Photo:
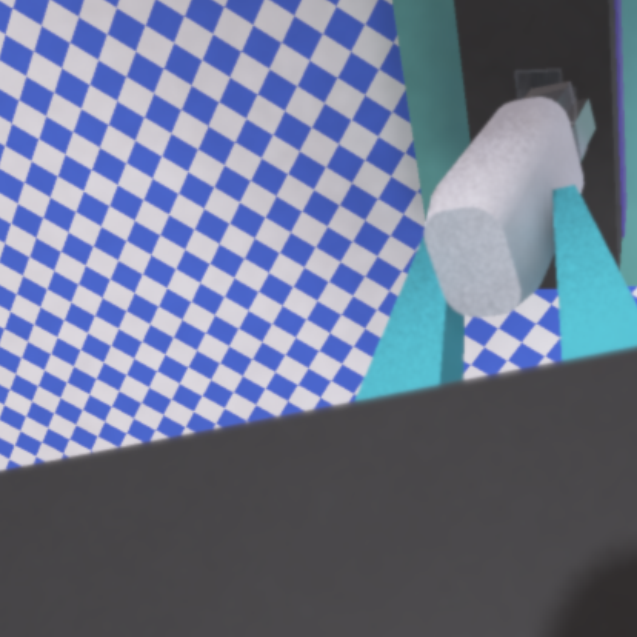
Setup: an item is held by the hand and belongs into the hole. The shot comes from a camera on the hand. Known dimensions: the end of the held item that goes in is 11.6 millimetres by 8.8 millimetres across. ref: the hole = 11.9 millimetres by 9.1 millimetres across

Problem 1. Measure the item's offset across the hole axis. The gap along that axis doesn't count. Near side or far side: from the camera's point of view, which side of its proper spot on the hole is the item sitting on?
Near side

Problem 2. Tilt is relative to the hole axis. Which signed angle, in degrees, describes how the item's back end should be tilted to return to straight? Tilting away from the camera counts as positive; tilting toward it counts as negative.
-3°

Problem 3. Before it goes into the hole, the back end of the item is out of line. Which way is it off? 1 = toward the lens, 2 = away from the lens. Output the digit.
2

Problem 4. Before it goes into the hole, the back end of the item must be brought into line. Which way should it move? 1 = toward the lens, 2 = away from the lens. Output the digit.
1

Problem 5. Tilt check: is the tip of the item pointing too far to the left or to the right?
right

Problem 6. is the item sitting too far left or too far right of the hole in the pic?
too far right

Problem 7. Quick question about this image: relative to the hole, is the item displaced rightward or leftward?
It's displaced rightward.

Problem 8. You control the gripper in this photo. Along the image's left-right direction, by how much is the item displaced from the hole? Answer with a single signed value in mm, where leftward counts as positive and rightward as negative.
-4 mm

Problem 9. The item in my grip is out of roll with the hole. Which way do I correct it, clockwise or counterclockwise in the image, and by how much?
Clockwise, by 11°.
